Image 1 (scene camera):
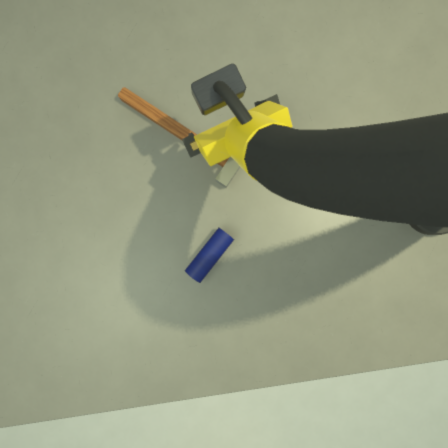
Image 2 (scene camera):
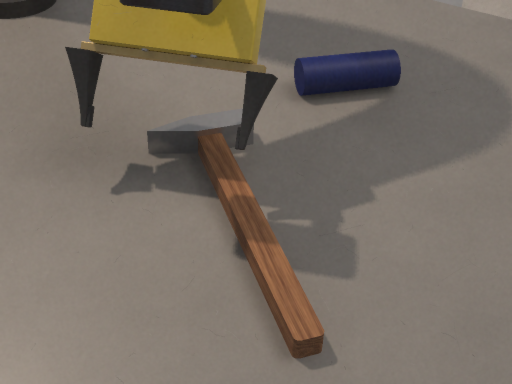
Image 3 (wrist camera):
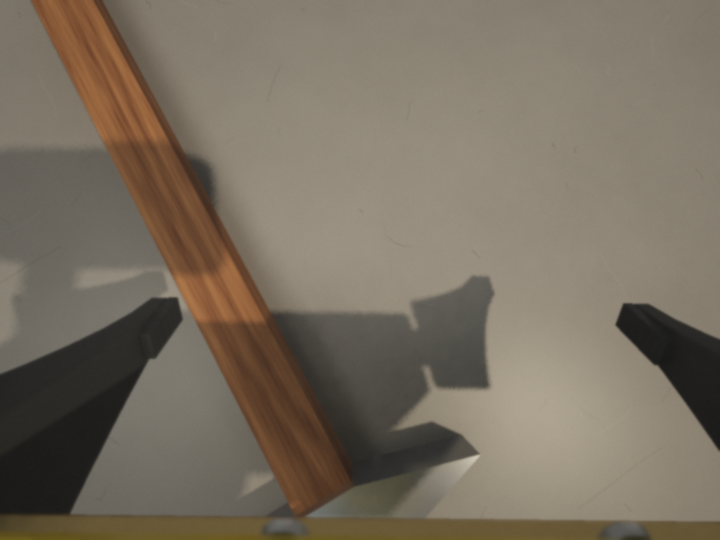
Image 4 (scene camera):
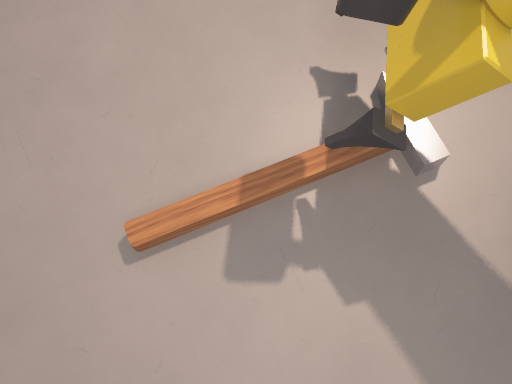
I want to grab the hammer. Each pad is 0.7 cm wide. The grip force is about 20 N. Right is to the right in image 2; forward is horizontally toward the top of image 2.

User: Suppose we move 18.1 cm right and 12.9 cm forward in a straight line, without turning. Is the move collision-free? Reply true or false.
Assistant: true
